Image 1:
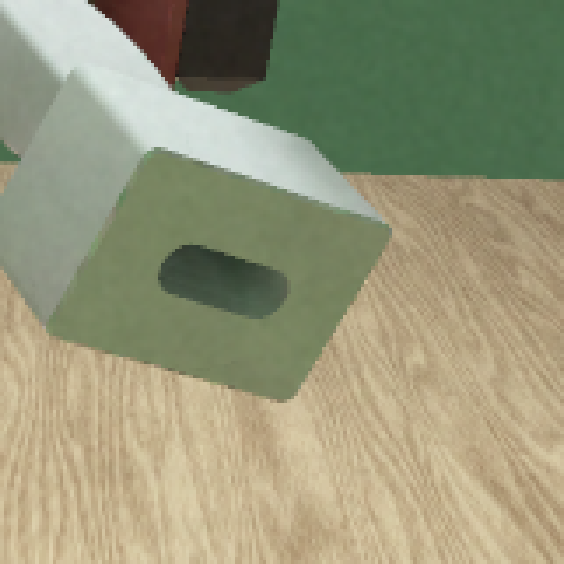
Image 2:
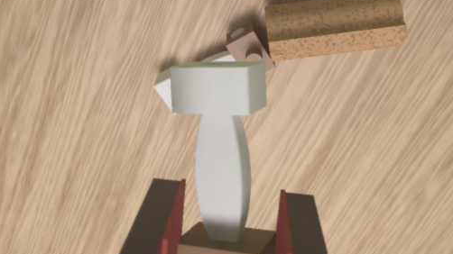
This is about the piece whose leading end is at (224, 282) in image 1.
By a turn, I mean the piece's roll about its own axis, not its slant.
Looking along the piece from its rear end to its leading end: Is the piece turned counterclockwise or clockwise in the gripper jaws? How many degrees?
counterclockwise, 20 deg
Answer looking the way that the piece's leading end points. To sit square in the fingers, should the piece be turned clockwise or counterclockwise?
clockwise
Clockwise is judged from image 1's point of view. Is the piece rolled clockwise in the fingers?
yes
